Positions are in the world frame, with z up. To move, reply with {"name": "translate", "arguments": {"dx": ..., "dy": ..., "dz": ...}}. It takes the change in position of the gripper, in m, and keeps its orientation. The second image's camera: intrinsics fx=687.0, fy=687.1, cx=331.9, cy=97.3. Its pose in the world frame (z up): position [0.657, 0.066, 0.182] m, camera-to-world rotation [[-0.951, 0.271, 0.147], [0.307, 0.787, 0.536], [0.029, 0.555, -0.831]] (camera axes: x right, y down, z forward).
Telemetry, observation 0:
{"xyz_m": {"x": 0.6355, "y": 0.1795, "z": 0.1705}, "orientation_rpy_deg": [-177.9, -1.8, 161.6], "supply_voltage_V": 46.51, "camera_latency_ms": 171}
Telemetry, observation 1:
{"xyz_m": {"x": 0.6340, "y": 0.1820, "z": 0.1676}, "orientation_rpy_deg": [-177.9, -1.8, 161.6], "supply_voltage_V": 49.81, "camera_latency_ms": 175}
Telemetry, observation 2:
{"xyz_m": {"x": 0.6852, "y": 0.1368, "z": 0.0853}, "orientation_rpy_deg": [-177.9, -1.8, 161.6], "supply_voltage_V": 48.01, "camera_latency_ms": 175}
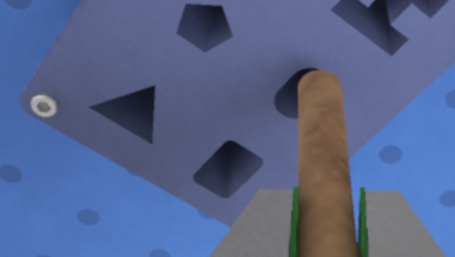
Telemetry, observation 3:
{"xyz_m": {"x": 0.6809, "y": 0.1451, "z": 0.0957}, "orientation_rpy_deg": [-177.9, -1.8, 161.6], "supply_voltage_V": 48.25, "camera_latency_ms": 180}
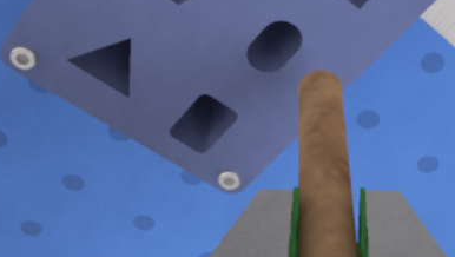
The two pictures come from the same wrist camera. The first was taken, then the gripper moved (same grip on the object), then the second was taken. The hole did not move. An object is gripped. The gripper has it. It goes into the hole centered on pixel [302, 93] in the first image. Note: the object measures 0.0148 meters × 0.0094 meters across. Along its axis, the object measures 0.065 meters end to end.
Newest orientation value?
[-177.9, -1.8, 161.6]

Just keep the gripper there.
{"name": "translate", "arguments": {"dx": 0.0000, "dy": 0.0000, "dz": 0.0000}}
